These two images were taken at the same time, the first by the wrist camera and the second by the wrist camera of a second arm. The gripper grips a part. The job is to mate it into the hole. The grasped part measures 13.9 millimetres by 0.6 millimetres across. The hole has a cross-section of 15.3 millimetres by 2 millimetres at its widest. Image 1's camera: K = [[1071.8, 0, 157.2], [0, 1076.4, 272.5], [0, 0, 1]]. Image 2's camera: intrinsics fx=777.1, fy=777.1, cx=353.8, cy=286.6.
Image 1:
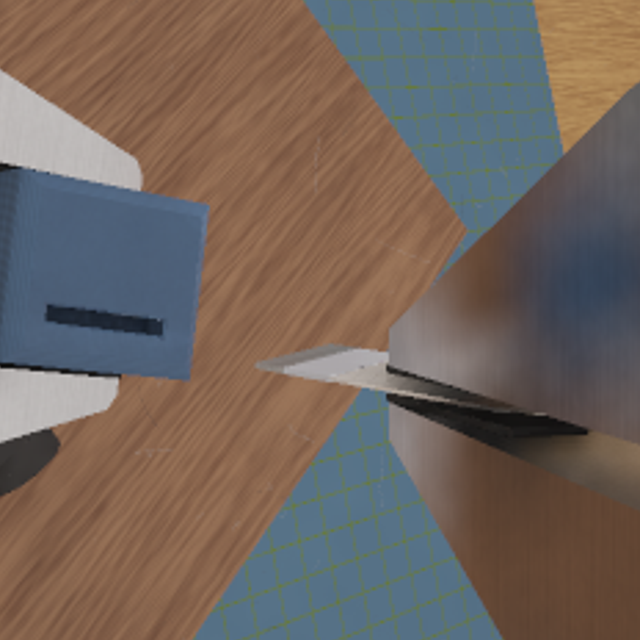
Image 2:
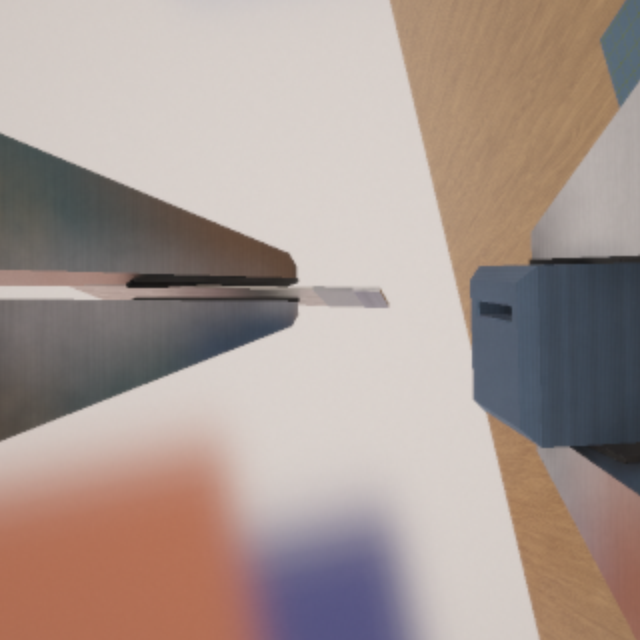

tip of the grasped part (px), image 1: (294,355)
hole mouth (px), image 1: (107,321)
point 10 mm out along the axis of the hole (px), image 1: (150,324)
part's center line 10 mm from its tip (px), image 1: (368,368)
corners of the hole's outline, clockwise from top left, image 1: (48,304), (165,319), (163,336), (46,322)
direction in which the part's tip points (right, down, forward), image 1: [-0.70, -0.08, 0.71]
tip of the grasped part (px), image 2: (384,298)
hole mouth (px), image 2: (492,310)
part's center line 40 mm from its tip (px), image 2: (140,293)
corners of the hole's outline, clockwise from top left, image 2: (477,301), (510,306), (511,322), (477,314)
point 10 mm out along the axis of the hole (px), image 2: (419,313)
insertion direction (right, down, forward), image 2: [0.99, -0.04, 0.11]
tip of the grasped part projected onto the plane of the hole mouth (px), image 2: (458,295)
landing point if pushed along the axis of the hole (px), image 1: (236,349)
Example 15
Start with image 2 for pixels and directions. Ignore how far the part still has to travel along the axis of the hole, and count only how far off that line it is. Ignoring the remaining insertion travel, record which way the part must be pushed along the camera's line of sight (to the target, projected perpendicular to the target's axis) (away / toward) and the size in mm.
Toward, 18 mm
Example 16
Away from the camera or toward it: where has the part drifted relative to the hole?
Away from it
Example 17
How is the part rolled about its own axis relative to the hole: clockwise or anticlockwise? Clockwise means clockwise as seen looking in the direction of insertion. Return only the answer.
anticlockwise
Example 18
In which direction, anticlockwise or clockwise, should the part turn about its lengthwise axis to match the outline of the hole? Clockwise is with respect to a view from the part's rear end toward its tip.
clockwise
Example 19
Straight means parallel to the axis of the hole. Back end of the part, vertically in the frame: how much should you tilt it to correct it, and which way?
3.4°, down
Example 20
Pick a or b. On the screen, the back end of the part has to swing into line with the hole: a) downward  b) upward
a
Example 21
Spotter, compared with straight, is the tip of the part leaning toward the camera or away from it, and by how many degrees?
Toward the camera, 15.1°
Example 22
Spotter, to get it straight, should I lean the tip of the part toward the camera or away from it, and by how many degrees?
Away from the camera, 15.1°
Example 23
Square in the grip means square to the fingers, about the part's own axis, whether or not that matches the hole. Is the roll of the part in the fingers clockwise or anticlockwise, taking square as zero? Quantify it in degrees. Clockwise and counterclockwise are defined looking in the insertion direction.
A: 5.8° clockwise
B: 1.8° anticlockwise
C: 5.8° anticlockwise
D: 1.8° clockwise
C
